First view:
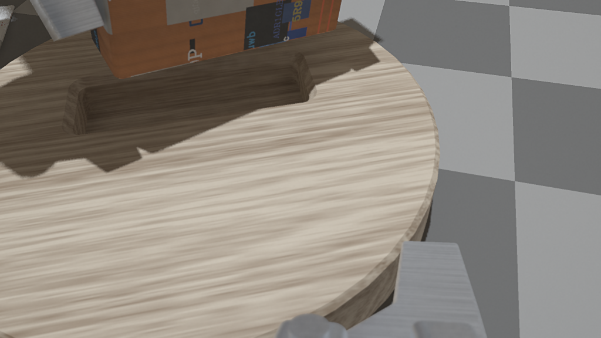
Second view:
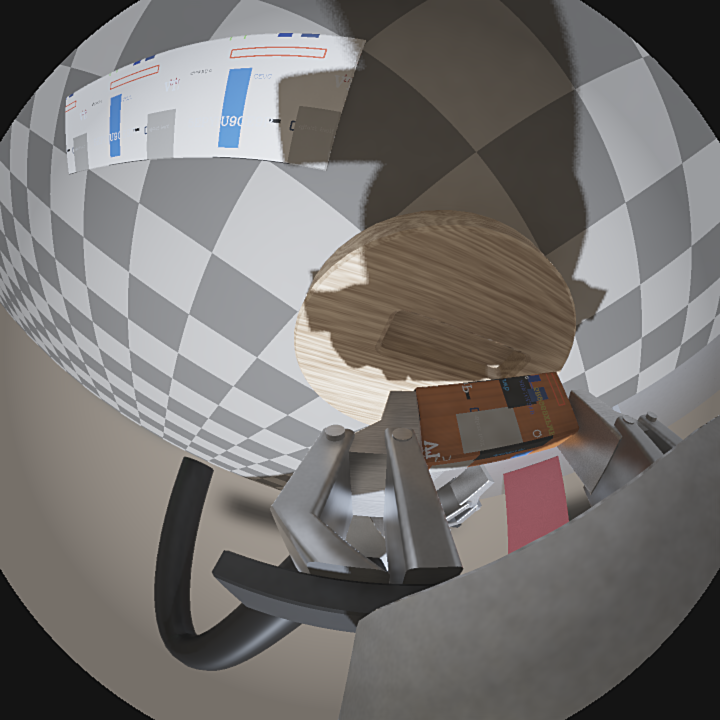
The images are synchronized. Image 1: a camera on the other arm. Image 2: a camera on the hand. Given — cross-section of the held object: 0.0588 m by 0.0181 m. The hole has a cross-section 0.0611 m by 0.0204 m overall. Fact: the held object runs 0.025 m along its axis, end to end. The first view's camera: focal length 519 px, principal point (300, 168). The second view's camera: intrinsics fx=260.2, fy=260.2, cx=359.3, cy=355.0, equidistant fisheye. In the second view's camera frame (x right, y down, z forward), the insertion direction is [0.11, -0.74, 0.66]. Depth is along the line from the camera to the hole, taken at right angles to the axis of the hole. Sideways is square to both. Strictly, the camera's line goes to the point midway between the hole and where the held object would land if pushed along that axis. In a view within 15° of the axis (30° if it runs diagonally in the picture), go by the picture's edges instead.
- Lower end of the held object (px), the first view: (222, 35)
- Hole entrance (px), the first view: (191, 89)
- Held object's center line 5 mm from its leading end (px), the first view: (222, 17)
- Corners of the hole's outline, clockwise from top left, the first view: (76, 82), (296, 53), (311, 96), (69, 131)
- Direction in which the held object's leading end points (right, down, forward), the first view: [-0.13, 0.69, 0.71]
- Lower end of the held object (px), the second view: (487, 391)
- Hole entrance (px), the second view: (459, 354)
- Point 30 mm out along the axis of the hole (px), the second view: (470, 423)
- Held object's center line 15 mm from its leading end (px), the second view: (497, 427)
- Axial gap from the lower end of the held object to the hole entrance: 14.8 mm
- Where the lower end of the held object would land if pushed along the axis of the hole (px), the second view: (480, 361)
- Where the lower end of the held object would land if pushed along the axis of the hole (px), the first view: (229, 83)
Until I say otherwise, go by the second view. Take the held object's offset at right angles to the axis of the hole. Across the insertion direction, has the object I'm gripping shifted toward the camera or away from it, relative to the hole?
It has shifted away from the camera.
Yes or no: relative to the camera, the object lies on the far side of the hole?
Yes
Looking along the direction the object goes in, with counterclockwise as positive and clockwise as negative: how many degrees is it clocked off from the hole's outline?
21°
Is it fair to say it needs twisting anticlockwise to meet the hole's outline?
No
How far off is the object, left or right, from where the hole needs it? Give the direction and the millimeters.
7.7 mm right
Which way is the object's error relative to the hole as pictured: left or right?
Right
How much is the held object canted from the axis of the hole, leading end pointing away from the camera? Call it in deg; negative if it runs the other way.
-7
